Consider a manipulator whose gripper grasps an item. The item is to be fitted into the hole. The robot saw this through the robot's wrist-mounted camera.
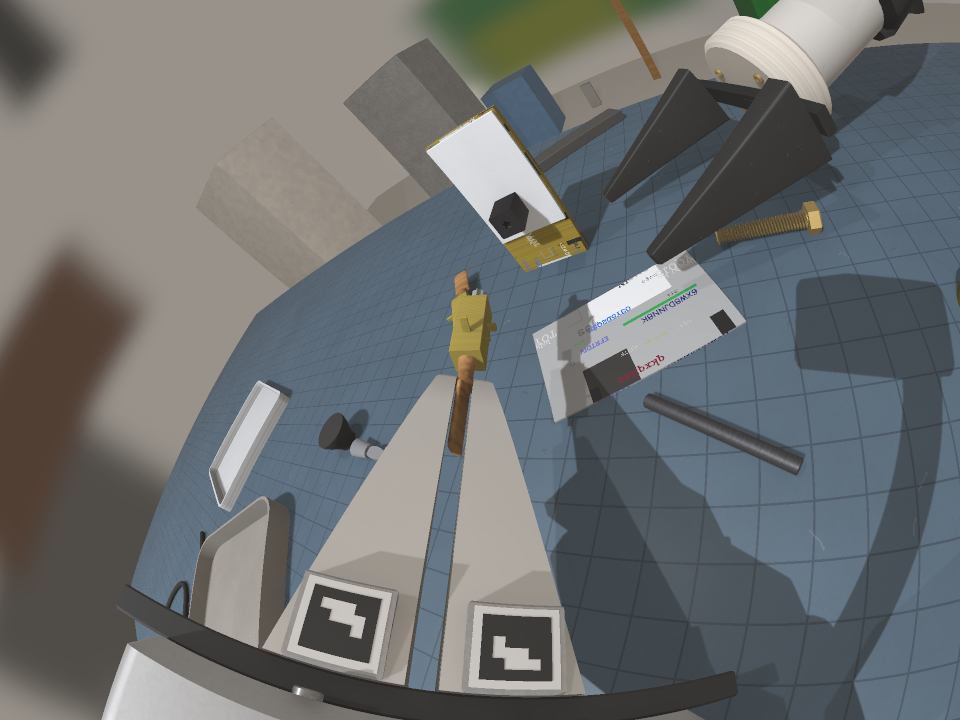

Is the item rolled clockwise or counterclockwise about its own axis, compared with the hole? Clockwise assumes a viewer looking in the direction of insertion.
clockwise

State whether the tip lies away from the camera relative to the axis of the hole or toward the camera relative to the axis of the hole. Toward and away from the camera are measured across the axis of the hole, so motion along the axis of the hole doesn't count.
toward

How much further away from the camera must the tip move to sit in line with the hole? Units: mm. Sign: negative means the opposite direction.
3.7

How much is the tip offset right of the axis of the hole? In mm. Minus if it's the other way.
-4.2

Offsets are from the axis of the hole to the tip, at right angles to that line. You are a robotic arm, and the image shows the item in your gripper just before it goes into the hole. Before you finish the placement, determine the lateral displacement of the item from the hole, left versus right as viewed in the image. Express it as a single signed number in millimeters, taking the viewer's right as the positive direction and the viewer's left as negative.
-4.2 mm

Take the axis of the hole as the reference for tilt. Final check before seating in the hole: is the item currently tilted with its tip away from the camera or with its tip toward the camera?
It is tilted with its tip 3.3° away from the camera.
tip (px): [478, 291]
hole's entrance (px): [506, 224]
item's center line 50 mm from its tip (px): [461, 404]
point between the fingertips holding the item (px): [464, 382]
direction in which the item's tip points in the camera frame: [0.10, -0.80, 0.60]
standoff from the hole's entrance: 52.0 mm
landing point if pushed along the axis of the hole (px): [500, 216]
